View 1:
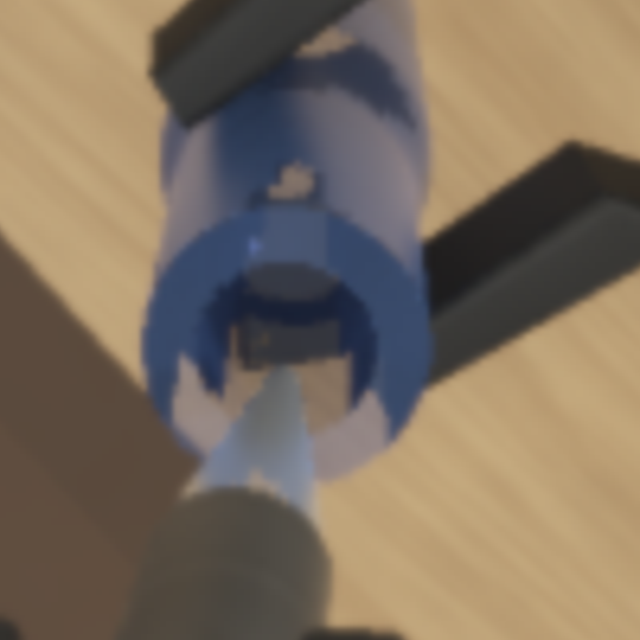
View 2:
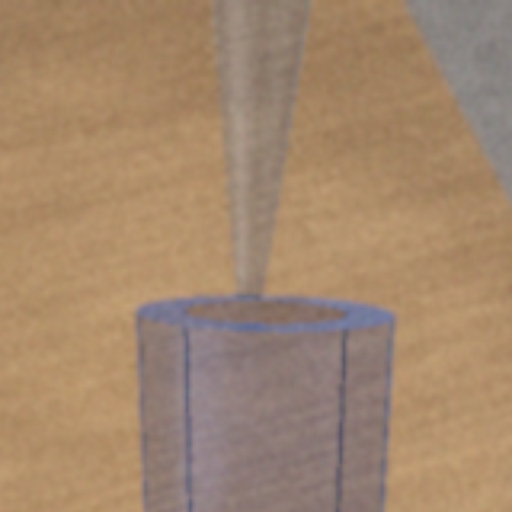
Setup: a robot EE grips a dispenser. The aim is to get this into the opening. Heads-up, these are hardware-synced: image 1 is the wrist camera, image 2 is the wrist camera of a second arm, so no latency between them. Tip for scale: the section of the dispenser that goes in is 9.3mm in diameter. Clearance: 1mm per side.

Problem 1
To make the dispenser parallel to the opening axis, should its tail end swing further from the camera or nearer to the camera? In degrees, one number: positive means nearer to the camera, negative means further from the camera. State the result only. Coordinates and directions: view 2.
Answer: +3

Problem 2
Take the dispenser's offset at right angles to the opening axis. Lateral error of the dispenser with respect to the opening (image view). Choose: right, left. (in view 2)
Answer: Left

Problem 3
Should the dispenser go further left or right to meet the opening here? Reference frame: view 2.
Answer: right

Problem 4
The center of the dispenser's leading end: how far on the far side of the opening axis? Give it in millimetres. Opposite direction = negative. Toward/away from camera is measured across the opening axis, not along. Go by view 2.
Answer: +1.0

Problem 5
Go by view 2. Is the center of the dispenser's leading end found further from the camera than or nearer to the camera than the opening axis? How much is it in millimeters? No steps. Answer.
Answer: Further, 1.0 mm

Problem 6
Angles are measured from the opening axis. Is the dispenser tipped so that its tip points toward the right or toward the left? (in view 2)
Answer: Its tip points toward the left.
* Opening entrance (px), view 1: x=285, y=351
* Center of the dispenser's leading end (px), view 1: x=283, y=379
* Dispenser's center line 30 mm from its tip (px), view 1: x=237, y=574
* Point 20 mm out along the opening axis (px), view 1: x=279, y=471
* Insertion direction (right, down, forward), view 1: [0.01, -0.50, 0.87]
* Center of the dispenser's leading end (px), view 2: x=249, y=297
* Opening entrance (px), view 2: x=266, y=311
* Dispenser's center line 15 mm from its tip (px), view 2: x=259, y=47
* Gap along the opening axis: 0.8 mm
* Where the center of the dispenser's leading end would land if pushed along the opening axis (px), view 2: x=249, y=309
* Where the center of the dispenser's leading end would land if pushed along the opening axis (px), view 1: x=284, y=375
